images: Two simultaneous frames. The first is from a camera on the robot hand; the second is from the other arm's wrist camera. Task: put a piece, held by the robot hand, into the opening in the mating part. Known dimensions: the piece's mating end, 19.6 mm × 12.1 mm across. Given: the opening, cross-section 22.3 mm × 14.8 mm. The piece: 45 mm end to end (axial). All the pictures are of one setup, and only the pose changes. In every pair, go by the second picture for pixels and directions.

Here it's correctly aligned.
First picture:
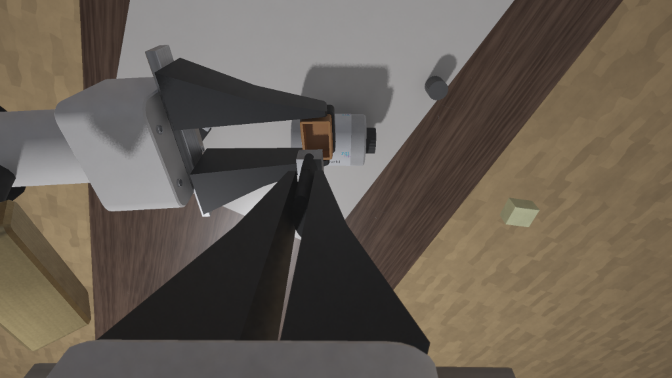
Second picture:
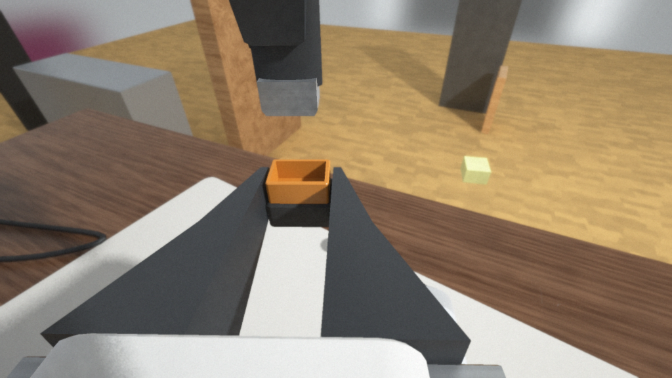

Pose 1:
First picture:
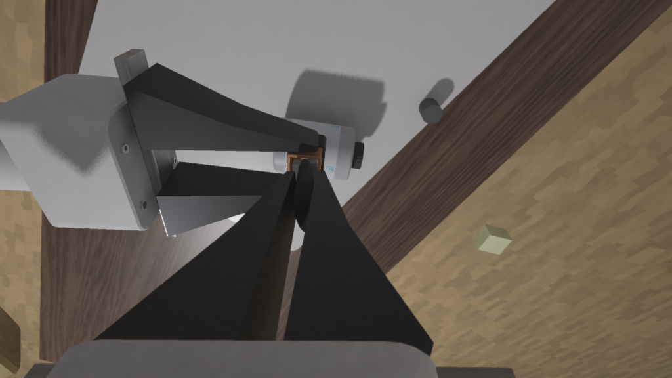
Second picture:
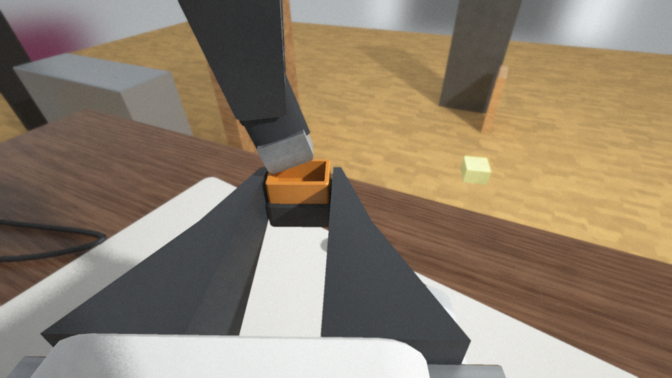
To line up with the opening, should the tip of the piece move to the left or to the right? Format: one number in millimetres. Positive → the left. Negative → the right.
-1.9

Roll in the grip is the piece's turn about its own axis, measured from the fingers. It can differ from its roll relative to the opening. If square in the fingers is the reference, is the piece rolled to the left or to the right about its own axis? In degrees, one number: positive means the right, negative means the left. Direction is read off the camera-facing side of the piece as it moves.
0.9
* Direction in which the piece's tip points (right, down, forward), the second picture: [0.33, 0.78, 0.53]

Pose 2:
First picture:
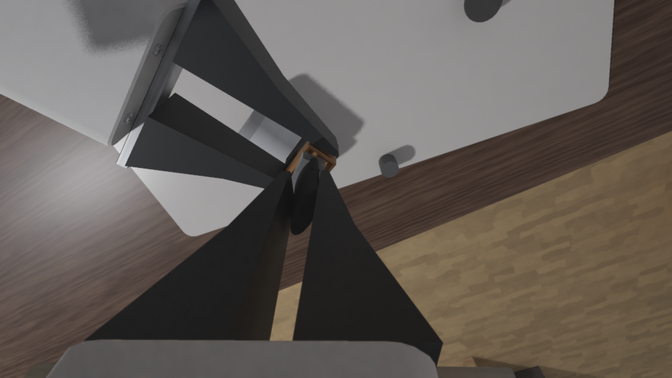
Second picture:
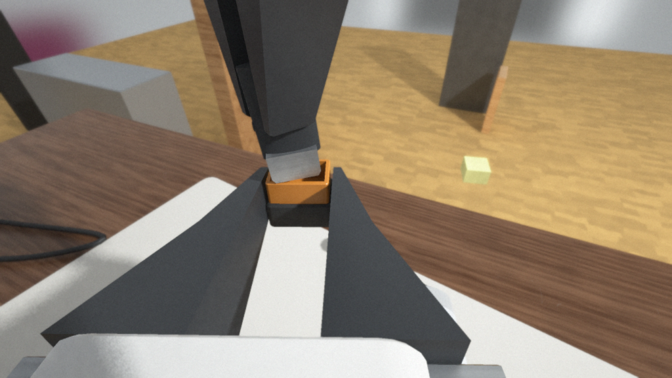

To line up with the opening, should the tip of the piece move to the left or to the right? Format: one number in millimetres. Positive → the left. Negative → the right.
-1.0

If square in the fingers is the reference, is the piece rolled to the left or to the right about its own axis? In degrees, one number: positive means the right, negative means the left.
-27.6
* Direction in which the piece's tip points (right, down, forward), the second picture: [0.11, 0.77, 0.62]
